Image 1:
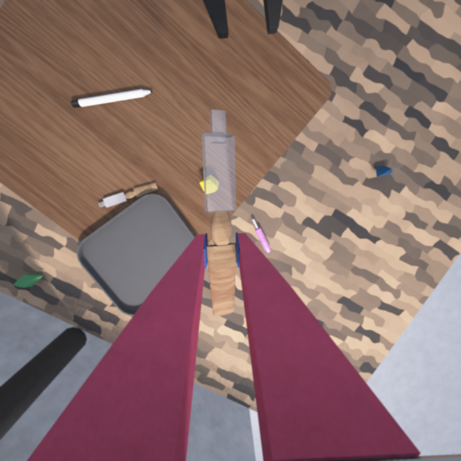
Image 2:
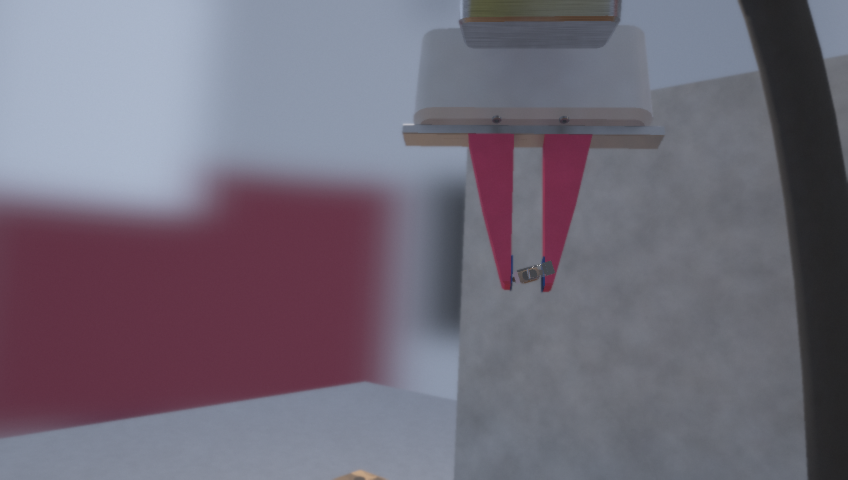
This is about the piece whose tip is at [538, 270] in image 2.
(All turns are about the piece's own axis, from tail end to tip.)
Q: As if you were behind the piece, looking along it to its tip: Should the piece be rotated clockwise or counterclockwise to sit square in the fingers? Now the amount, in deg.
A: Counterclockwise, 19°
